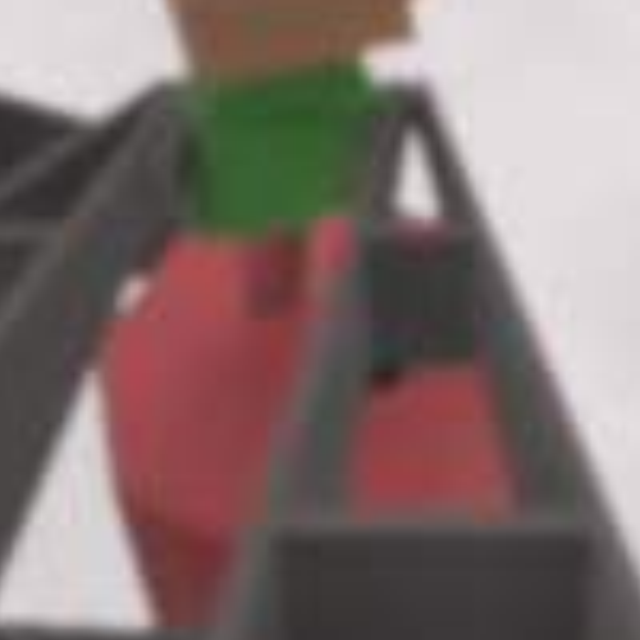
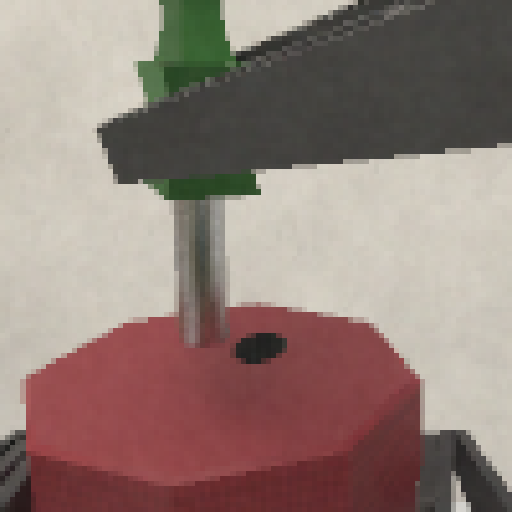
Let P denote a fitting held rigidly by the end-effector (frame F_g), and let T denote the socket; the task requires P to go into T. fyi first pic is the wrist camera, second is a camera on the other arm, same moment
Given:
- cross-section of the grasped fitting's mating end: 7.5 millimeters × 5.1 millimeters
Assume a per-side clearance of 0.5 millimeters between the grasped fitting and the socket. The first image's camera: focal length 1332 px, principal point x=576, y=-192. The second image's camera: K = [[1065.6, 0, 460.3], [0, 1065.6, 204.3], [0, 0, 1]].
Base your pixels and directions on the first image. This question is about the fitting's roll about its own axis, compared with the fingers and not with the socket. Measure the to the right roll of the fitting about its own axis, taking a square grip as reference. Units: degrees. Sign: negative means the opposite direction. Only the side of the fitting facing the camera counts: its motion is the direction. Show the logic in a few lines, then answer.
Across its tip, its midline runs from x=239, y=309 to x=311, y=289
Square in the fingers, that would run from x=238, y=295 to x=312, y=302
So it's rolled about 25° to the right
So: 25

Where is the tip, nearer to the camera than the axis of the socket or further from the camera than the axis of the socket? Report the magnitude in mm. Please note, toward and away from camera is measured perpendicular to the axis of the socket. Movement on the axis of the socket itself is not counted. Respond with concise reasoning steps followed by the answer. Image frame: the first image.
The first image: tip at x=275, y=299, socket at x=368, y=365
The second image: tip at x=203, y=338, socket at x=259, y=347
Let g be the gap along the axis, d the offset away from the first image's camera, and s the offset to the right in the first image
s ≈ -8.0 mm
In the first image it looks 7.9 mm out along the axis: 0.59 g + 0.81 d + 0.04 s = 7.9
In the second image it looks 1.4 mm out along the axis: 0.92 g - 0.03 d + 0.4 s = 1.4
Solving: g = 5.2 mm, d = 6.4 mm
So: Further, 6.4 mm

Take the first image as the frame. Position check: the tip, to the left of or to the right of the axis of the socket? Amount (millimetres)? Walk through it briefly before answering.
Tip at x=275, y=299, socket at x=368, y=365
Gap along the axis ≈ 5.2 mm
Pushed straight in, it lands at x=281, y=332
Its miss has a component of 81.7 px to the left
Scale that way ≈ 10.22 px/mm
Offset = 81.7 / 10.22 = 8.0 mm
So: Left, 8.0 mm

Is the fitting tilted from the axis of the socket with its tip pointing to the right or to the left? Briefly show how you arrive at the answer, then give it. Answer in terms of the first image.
Tip at x=275, y=299
30 mm back along its center line: x=283, y=78
If it were straight, that would be at x=237, y=77
The difference has a component of 45.4 px to the right
At about 11.7 px/mm, that's 45.4 / 11.7 = 3.9 mm
Its back end leans asin(3.9 / 30) = 7° that way, so its tip points to the left
So: Left

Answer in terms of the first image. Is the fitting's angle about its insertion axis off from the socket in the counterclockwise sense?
Yes.
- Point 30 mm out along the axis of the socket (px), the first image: x=342, y=152
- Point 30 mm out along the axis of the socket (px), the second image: x=244, y=87
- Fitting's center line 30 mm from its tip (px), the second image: x=192, y=47
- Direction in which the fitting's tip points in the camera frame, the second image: [0.00, 0.99, 0.15]
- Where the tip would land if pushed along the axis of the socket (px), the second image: x=207, y=383
